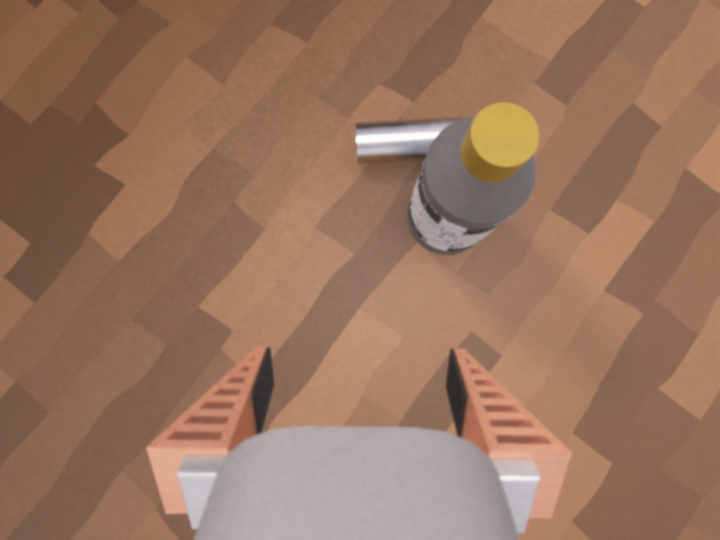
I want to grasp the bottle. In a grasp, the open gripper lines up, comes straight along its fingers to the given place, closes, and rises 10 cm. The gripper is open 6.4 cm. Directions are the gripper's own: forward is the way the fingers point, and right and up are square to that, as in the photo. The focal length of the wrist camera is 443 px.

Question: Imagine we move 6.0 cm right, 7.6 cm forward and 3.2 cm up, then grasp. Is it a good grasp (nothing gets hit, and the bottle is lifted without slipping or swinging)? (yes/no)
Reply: no
